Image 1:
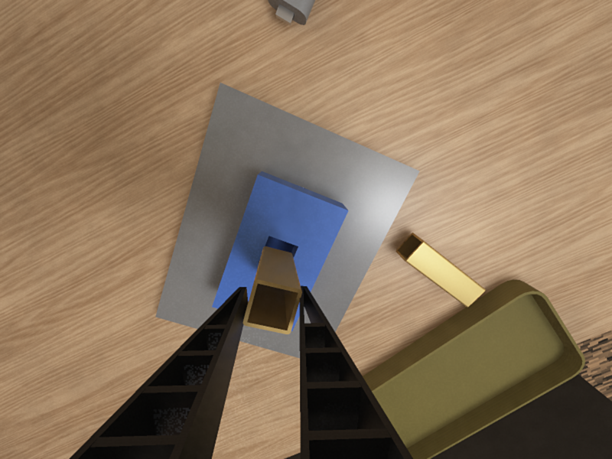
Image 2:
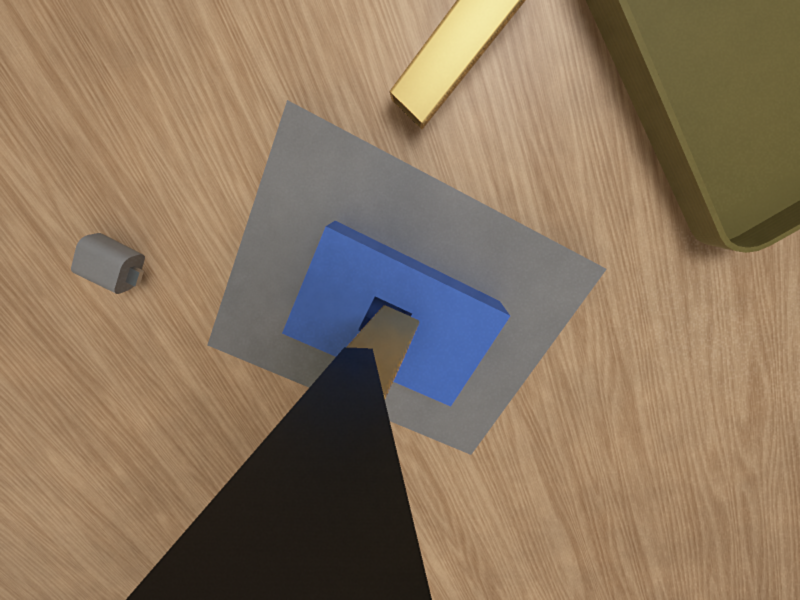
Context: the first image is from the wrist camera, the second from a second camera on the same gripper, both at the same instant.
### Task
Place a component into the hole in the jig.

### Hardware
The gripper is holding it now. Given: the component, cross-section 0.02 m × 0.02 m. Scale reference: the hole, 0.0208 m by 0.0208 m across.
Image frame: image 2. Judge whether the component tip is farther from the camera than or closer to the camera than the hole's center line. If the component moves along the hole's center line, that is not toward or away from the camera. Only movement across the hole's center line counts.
farther
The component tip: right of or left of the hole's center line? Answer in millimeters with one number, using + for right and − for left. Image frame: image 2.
5
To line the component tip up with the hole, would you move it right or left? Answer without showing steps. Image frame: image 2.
left
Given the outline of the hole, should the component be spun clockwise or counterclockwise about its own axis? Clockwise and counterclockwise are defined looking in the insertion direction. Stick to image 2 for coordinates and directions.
clockwise
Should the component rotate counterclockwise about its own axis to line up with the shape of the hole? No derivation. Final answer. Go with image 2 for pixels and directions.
no
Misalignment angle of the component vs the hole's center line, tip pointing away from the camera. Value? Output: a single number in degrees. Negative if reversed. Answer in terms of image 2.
3
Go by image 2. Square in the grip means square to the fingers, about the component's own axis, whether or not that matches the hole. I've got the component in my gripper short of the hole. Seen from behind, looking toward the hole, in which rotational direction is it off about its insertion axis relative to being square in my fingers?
Clockwise
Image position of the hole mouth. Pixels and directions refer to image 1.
[278, 254]
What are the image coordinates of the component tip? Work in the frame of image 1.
[274, 263]
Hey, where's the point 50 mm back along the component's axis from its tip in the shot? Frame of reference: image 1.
[273, 291]
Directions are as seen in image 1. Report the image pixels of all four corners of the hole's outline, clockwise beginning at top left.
[268, 235], [298, 246], [287, 272], [258, 262]
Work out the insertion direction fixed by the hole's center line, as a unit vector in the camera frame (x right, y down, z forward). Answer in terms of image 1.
[-0.05, -0.31, 0.95]
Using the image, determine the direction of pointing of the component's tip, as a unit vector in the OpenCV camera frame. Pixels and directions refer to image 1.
[-0.11, -0.13, 0.99]
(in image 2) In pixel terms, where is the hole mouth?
[384, 322]
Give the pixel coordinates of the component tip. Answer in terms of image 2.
[394, 329]
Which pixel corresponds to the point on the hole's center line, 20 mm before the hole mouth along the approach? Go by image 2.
[382, 339]
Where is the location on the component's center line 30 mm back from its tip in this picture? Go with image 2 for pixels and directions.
[378, 354]
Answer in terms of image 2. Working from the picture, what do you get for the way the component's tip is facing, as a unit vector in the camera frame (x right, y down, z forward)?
[0.21, -0.27, 0.94]
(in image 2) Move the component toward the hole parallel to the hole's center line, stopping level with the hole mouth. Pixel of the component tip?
[394, 327]
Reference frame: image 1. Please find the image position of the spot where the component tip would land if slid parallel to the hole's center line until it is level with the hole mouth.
[274, 261]
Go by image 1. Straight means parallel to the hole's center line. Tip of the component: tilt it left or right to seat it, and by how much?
Right by 2°
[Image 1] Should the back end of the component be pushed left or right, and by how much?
Left, 2°
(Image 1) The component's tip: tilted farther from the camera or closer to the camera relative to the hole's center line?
farther
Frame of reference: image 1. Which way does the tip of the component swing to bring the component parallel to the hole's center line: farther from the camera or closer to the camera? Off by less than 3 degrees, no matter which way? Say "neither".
closer
